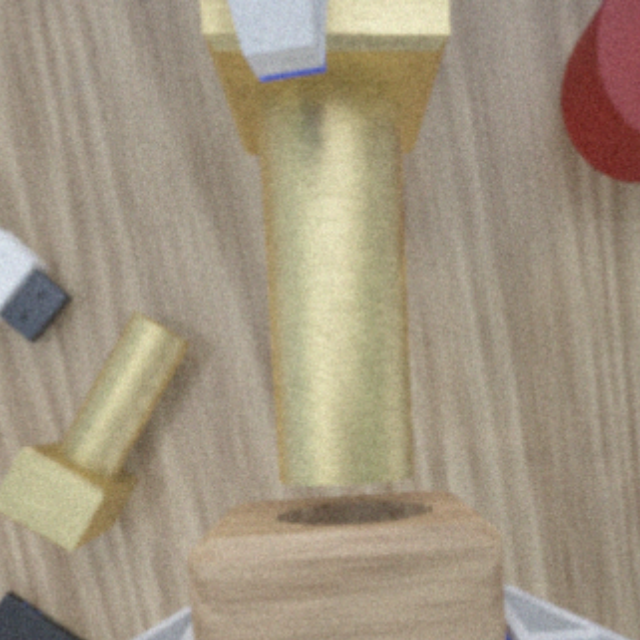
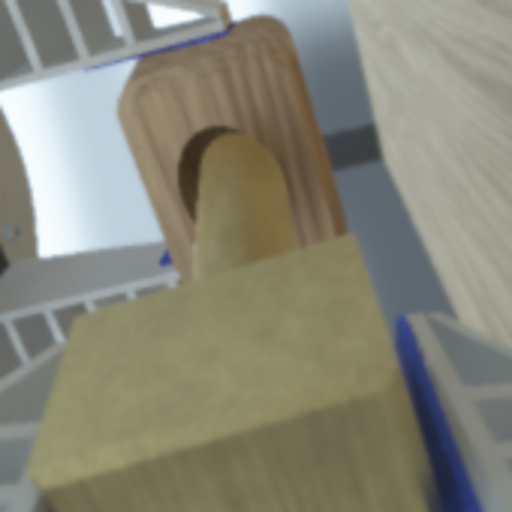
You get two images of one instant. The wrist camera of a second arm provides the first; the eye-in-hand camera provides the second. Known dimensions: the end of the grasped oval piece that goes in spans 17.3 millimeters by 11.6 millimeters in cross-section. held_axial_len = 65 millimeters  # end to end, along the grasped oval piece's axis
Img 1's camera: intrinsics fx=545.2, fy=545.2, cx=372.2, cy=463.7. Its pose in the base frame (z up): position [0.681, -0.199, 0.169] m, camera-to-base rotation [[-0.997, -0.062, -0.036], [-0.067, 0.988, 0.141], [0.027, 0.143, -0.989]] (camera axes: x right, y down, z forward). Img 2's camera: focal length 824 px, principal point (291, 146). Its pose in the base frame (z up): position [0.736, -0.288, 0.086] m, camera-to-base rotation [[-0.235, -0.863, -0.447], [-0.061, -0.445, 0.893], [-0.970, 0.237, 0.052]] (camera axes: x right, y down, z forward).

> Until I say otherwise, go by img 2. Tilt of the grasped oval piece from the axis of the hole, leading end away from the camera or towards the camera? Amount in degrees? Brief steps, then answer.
If it were straight, the grasped oval piece would be seen about 22° from end-on
It's seen about 23° from end-on
Its back end leans 23 - 22 = 1° away from the camera, so its leading end points towards the camera
Answer: 1 degree towards
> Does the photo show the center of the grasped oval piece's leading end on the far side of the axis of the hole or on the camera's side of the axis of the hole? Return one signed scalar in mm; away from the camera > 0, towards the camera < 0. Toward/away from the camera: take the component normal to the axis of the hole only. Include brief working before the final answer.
Img 2: leading end at (244, 189), hole at (228, 188)
Img 1: leading end at (347, 479), hole at (355, 512)
Let g be the gap along the axis, d the offset away from img 2's camera, and s the offset to the right in img 2
s ≈ 2.2 mm
In img 2 it looks 0.1 mm out along the axis: 0.38 g + 0.92 d - 0.02 s = 0.1
In img 1 it looks 4.3 mm out along the axis: 0.98 g - 0.05 d + 0.19 s = 4.3
Solving: g = 3.9 mm, d = -1.4 mm
Answer: -1.4
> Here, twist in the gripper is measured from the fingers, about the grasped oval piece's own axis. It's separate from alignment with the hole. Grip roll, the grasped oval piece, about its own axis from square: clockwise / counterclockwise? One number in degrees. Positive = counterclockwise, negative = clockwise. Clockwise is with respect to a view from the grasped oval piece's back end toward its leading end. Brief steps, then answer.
Across its leading end, its midline runs from (204, 201) to (283, 177)
Square in the fingers, that would run from (202, 192) to (285, 186)
So it's rolled about 14° counterclockwise
Answer: +14
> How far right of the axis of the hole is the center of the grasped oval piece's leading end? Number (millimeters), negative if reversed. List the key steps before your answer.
Leading end at (244, 189), hole at (228, 188)
Gap along the axis ≈ 3.9 mm
Pushed straight in, it lands at (243, 179)
Its miss has a component of 15.3 px right
Scale that way ≈ 6.94 px/mm
Offset = 15.3 / 6.94 = 2.2 mm
Answer: +2.2
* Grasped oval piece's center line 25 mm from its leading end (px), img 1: (337, 279)
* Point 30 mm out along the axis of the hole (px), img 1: (341, 264)
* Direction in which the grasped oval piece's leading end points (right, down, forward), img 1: [0.04, 0.99, 0.10]
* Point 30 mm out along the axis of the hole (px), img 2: (226, 291)
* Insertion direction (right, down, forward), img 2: [-0.07, -0.33, 0.94]
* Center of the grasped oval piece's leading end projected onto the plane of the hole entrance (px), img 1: (349, 508)
